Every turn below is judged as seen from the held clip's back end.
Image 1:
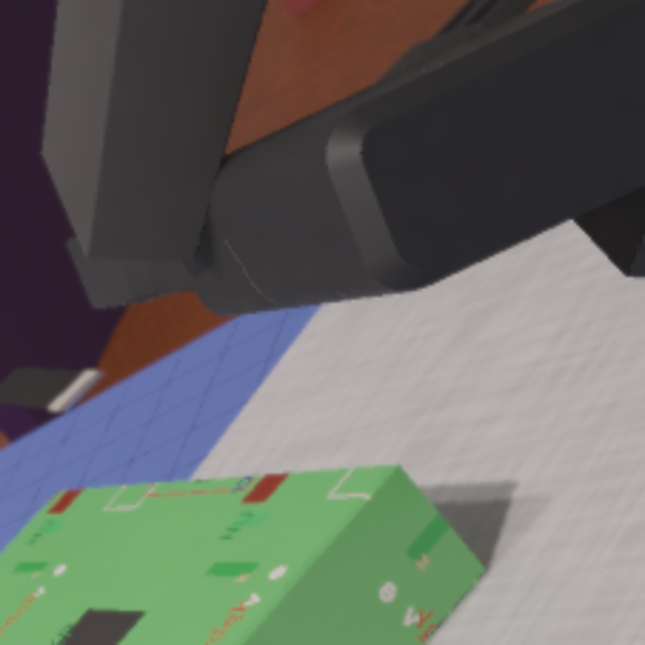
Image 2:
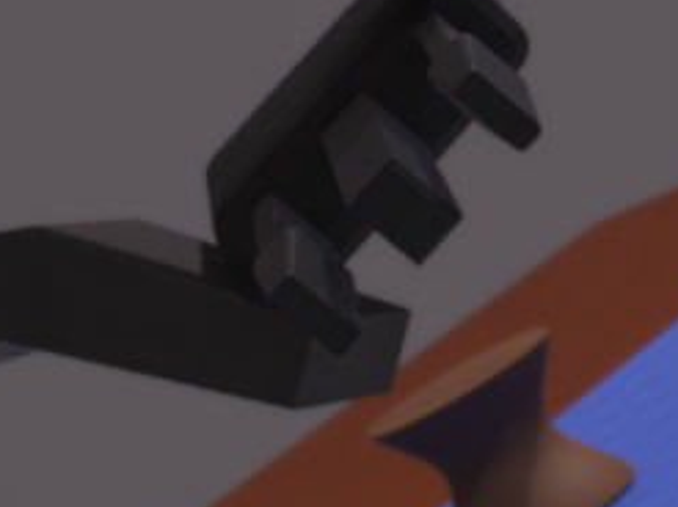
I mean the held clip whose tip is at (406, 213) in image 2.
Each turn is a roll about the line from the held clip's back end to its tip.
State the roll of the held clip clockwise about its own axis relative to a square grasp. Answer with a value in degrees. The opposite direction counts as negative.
-27
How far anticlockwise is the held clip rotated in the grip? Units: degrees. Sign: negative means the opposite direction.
+27
